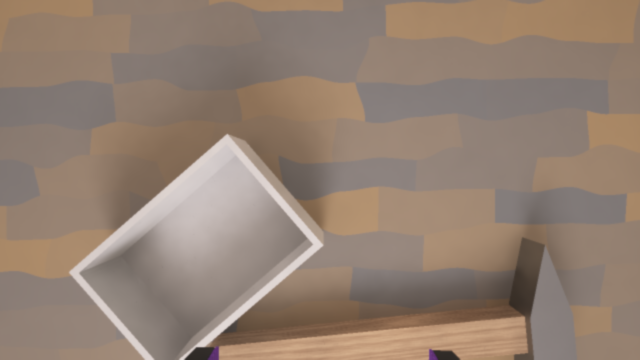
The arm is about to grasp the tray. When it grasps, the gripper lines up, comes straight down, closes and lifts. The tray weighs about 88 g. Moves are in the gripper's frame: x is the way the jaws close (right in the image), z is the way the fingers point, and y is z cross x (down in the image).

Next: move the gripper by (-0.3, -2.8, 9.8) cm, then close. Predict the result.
It's held firmly, and lifts cleanly.
